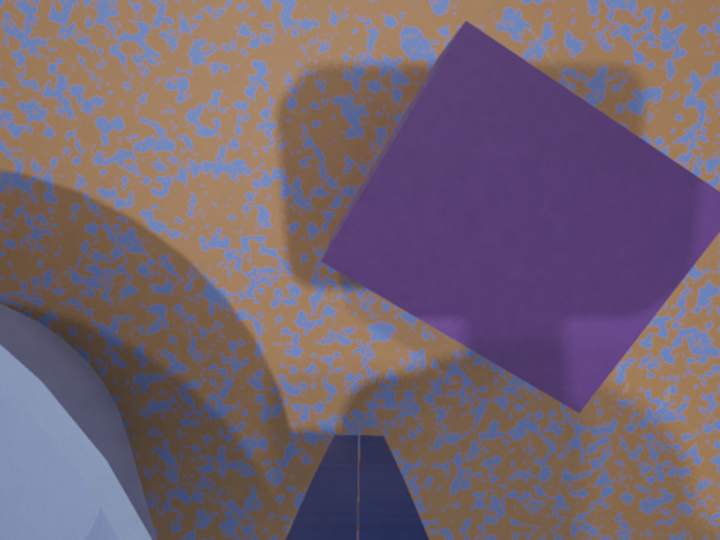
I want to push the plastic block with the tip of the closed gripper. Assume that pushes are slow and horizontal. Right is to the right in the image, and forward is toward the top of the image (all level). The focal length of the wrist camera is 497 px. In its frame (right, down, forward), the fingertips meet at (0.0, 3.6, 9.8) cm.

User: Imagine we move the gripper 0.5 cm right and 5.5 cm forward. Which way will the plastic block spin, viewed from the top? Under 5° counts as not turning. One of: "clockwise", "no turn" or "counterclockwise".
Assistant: clockwise

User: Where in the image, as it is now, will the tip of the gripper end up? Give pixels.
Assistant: (389, 167)

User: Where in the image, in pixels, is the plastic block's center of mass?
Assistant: (504, 223)
